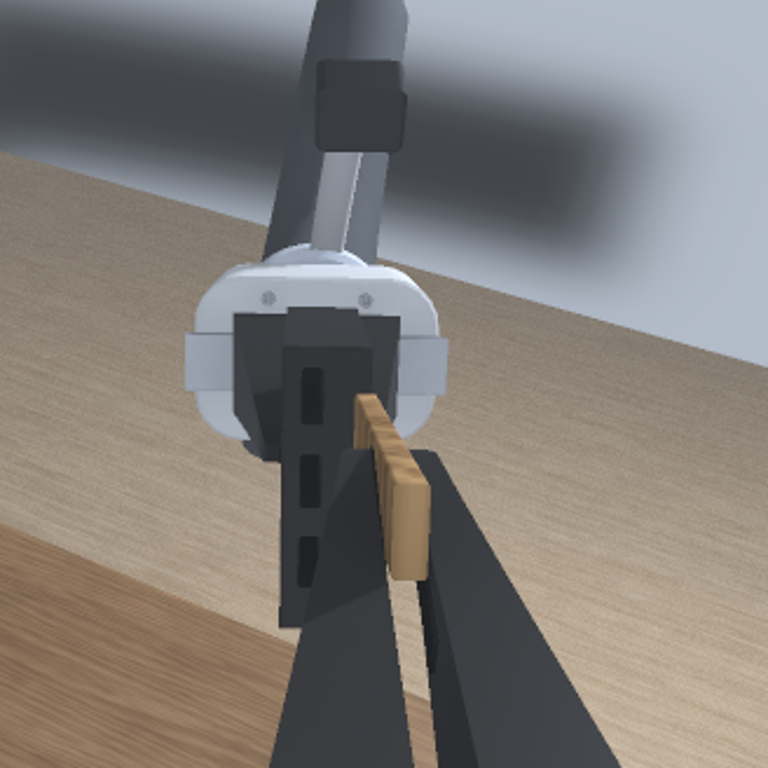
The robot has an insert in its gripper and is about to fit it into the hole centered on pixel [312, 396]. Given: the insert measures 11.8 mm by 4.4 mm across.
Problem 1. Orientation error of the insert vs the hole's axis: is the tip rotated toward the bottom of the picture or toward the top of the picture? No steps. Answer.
down
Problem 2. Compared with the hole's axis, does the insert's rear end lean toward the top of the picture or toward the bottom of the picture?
up
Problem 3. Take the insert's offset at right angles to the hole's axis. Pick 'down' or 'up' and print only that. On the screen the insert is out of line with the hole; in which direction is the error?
down
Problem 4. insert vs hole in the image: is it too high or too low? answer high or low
low
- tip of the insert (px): (365, 423)
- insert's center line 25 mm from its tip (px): (374, 444)
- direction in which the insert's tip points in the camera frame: [0.00, -0.18, 0.98]
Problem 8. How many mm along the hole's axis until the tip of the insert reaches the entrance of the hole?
Unclear when looking along the axis: roughly 0 to 16 mm. A look from the side would help.
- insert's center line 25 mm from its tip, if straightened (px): (373, 457)
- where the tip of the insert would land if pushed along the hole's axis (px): (362, 411)
